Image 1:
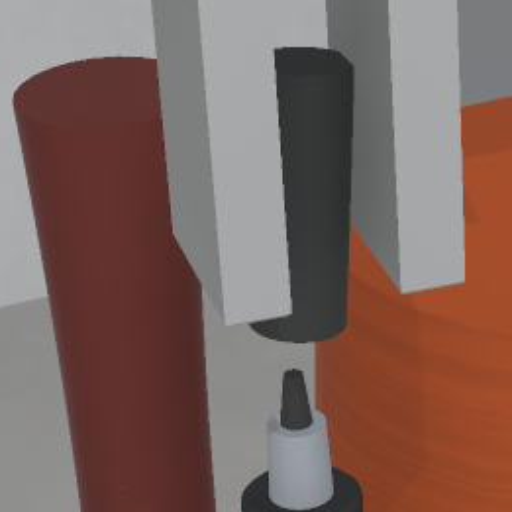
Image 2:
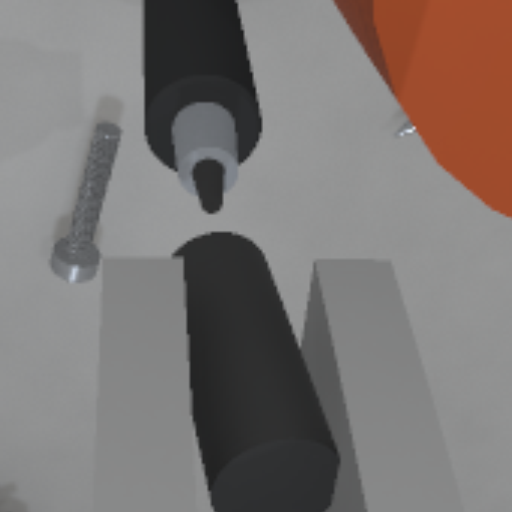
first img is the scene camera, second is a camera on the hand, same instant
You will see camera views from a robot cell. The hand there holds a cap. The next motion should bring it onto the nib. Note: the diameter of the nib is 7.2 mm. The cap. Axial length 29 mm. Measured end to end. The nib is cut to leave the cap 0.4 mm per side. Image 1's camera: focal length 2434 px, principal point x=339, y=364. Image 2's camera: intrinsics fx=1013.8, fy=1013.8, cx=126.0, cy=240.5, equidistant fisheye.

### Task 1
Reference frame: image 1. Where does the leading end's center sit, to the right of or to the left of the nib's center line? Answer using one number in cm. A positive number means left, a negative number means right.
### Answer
-0.1
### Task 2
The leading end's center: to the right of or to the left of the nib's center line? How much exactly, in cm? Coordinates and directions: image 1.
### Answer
0.1 cm right
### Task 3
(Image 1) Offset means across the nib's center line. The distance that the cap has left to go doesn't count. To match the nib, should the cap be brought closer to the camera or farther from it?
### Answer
Farther
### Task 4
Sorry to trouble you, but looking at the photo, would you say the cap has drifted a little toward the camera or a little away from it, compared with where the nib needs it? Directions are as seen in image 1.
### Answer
toward
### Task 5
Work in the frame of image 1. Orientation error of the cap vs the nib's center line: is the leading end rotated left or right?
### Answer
left
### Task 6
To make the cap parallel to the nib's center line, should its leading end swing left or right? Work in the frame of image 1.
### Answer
right
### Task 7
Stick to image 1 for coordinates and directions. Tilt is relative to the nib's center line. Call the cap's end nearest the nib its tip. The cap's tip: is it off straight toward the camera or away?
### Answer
Toward, by 6°.
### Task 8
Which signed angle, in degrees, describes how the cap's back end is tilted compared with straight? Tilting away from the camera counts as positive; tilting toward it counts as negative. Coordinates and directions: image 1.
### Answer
+6°
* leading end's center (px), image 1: x=297, y=324
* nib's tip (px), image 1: x=293, y=374
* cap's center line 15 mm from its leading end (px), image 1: x=300, y=189
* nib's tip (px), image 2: x=211, y=205
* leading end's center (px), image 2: x=215, y=275
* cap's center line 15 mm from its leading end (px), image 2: x=244, y=374
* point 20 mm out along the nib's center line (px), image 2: x=225, y=338
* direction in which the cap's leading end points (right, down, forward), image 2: [-0.10, -0.53, 0.84]
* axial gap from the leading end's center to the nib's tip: 0.8 cm
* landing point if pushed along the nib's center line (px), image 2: x=210, y=229
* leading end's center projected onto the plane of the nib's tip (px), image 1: x=301, y=387
